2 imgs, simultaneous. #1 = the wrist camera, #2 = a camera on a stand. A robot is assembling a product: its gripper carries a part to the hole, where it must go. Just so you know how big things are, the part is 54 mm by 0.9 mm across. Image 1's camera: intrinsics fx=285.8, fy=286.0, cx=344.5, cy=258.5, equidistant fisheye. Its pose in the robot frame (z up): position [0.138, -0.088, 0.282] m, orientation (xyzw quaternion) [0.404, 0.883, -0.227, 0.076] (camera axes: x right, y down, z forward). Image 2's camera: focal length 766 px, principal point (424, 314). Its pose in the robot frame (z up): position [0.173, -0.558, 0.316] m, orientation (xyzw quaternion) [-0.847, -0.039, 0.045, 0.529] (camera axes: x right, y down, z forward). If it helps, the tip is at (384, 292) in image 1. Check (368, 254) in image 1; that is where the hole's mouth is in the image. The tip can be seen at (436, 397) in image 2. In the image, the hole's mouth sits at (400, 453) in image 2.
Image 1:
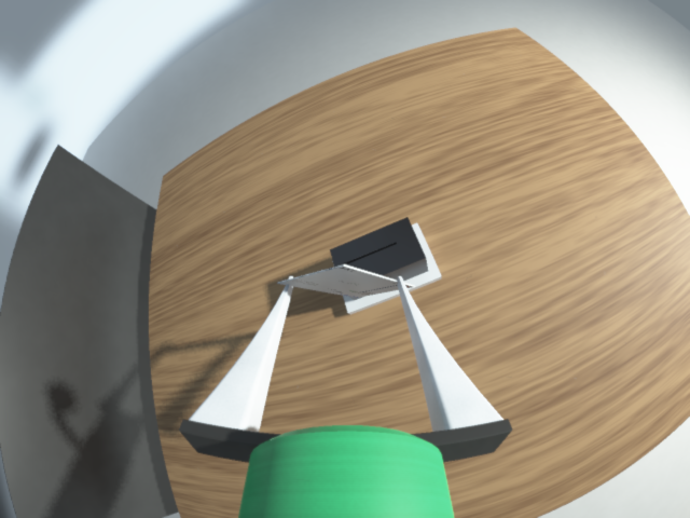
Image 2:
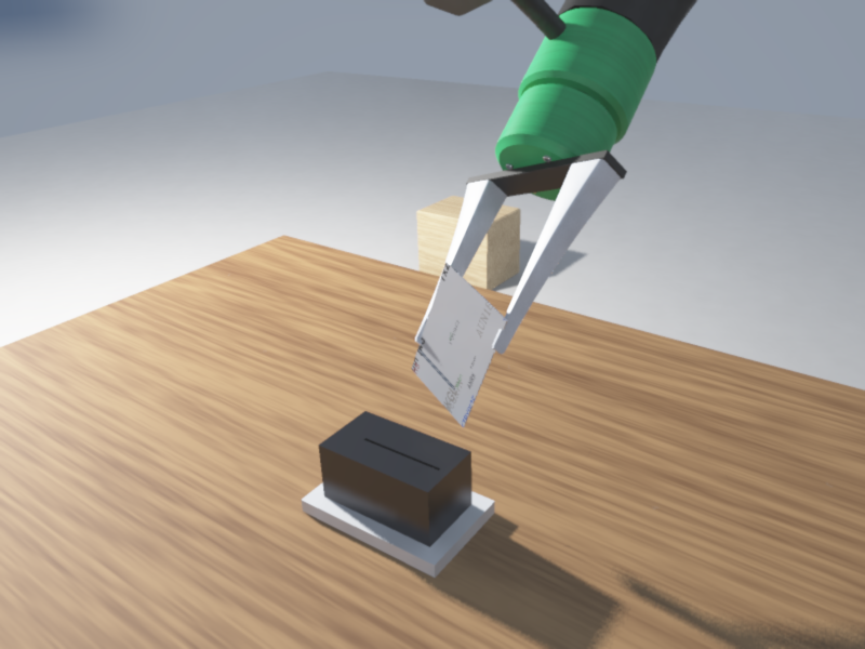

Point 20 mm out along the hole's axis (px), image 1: (362, 246)
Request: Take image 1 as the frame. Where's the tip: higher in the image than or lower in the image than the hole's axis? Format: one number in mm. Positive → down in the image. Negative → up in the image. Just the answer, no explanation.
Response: 40.1
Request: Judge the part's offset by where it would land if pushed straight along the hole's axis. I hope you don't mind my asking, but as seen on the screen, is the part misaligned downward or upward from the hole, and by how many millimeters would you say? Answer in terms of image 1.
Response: Downward, 40.1 mm
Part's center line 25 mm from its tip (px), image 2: (447, 368)
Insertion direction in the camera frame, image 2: [0.03, 0.90, 0.44]
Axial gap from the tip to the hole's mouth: 14.4 mm
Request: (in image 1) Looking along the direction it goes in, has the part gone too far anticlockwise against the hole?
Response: No
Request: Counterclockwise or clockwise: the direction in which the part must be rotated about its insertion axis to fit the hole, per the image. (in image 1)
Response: counterclockwise
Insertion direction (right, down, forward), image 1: [0.32, 0.34, 0.89]
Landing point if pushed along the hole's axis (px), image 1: (387, 296)
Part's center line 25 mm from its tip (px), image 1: (367, 288)
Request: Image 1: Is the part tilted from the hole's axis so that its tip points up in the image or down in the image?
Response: Up
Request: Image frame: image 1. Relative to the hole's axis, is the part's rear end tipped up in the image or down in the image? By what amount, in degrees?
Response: 5 degrees down
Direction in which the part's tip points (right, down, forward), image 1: [0.62, 0.20, 0.76]
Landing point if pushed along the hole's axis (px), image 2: (437, 416)
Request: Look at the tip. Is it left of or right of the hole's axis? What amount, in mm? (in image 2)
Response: 23.1 mm right
